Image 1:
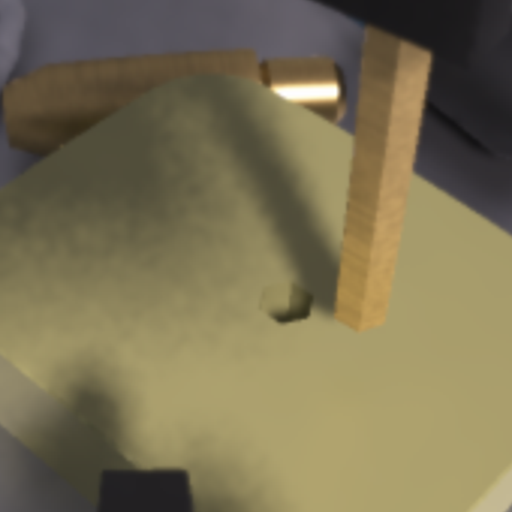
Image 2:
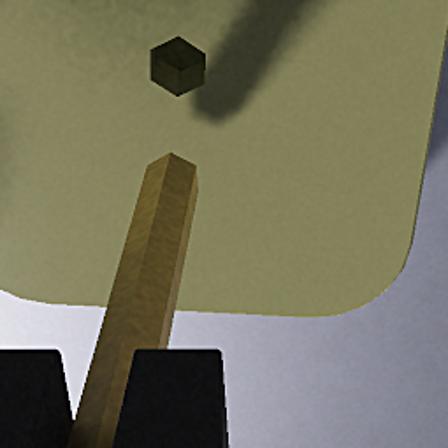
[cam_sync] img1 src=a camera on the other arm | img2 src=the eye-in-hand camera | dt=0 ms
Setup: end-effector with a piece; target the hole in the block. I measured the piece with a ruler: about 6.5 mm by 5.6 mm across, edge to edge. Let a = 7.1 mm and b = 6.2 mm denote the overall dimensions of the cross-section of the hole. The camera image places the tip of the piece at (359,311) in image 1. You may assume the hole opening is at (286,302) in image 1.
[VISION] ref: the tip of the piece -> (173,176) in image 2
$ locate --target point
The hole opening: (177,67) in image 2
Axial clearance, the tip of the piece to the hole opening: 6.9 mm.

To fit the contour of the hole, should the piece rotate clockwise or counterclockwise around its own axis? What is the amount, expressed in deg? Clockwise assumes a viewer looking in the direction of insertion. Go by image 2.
Clockwise, 6°
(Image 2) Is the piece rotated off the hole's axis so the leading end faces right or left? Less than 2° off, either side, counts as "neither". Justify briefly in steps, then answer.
Leading end at (173,176)
30 mm back along its center line: (138,321)
If it were straight, that would be at (156,322)
The difference has a component of 17.8 px left
At about 10.82 px/mm, that's 17.8 / 10.82 = 1.6 mm
Its tail end leans asin(1.6 / 30) = 3° that way, so its leading end points right
Final answer: Right
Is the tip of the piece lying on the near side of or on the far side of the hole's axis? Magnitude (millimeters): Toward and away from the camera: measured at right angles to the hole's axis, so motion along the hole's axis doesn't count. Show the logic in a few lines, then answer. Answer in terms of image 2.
Image 2: leading end at (173,176), hole at (177,67)
Image 1: leading end at (359,311), hole at (286,302)
Let g be the gap along the axis, d the offset away from image 2's camera, and s the offset to the right in image 2
s ≈ 1.0 mm
In image 2 it looks 12.0 mm out along the axis: 0.37 g + 0.93 d - 0.01 s = 12.0
In image 1 it looks -0.1 mm out along the axis: 0.65 g - 0.5 d + 0.57 s = -0.1
Solving: g = 6.8 mm, d = 10.2 mm
Final answer: Far side, 10.2 mm
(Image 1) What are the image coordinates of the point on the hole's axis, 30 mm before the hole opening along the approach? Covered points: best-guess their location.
(306,110)
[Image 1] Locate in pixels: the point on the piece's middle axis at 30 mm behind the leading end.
(388,113)
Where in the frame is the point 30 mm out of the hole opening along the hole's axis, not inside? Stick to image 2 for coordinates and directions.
(161,189)
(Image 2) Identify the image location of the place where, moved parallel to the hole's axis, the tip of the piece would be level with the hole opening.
(176,150)
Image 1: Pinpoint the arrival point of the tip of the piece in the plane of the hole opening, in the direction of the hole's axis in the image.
(352,349)
